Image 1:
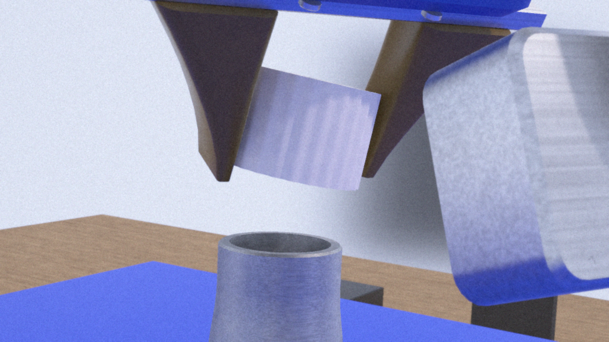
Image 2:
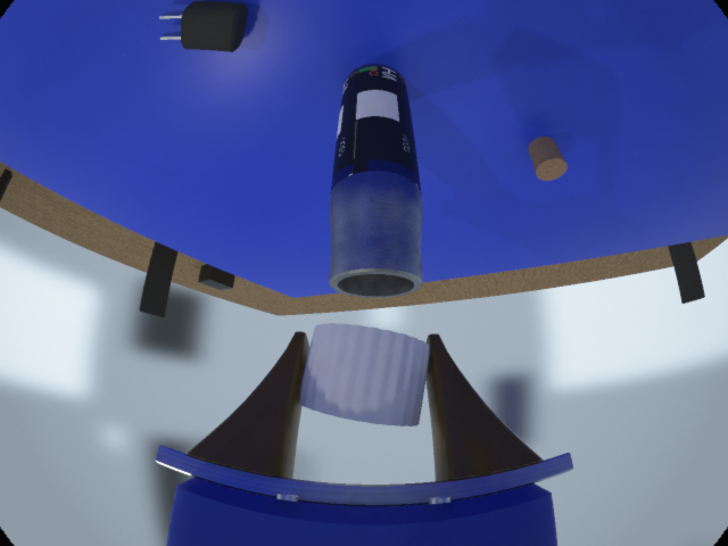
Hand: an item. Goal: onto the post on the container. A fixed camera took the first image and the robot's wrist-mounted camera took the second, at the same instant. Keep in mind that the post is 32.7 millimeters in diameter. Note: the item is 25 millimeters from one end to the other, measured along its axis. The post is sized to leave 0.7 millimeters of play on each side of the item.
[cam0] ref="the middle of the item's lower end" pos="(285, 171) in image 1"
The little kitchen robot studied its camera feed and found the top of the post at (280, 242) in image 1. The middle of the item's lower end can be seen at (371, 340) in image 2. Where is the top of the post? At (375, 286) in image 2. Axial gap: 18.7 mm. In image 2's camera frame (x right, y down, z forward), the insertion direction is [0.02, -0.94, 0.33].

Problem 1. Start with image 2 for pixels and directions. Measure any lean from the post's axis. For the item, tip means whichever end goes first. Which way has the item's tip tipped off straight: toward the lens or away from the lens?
Away from the lens, by 5°.
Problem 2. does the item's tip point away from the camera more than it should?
yes
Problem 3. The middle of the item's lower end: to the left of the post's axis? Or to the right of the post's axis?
Left
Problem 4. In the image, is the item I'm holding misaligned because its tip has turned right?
Yes
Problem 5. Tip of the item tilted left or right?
Right
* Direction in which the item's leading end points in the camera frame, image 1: [-0.23, 0.97, 0.10]
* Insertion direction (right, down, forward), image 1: [-0.05, 0.99, 0.11]
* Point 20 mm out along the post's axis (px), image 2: (375, 344)
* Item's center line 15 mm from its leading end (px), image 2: (363, 384)
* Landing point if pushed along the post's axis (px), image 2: (372, 287)
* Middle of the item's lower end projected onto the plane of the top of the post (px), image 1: (282, 241)
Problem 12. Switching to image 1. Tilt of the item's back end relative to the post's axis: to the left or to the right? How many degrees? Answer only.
11° right
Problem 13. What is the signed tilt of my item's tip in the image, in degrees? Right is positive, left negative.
-11°
